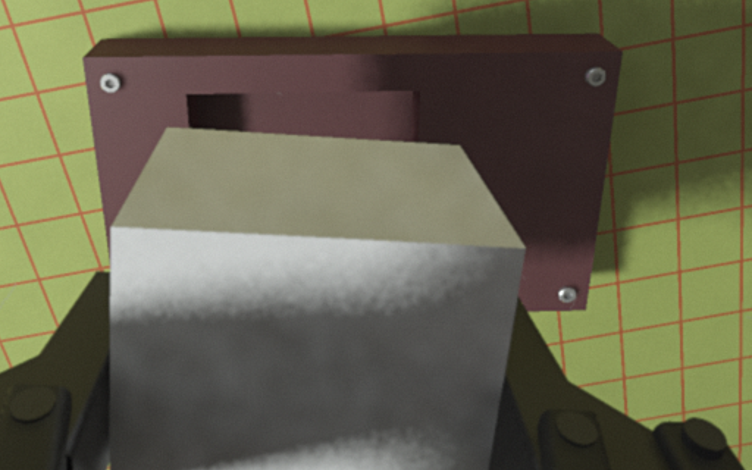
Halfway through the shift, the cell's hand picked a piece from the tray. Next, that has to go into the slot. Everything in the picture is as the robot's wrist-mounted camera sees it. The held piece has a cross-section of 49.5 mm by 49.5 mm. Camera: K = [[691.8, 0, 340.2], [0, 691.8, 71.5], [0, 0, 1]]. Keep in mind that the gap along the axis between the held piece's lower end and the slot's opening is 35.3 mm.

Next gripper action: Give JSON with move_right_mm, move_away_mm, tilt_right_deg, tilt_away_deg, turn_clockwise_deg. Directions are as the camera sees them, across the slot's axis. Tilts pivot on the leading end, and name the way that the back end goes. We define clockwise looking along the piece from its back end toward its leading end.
{"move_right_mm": -0.3, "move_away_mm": 5.6, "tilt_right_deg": -1, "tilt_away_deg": 5, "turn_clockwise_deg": -5}
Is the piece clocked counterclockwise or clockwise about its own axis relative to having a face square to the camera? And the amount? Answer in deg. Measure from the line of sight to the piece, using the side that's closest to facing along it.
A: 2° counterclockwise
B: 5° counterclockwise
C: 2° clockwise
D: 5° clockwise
D
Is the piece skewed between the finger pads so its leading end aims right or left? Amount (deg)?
1° left
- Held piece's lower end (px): (304, 268)
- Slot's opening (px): (305, 195)
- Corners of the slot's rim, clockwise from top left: (185, 94), (420, 90), (412, 286), (202, 290)
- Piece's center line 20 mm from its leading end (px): (306, 338)
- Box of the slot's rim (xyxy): [185, 90, 420, 290]
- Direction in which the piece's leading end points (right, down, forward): [-0.06, -0.25, 0.97]
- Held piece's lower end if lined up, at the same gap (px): (302, 294)
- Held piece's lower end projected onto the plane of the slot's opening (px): (307, 173)
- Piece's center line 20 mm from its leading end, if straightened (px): (302, 348)
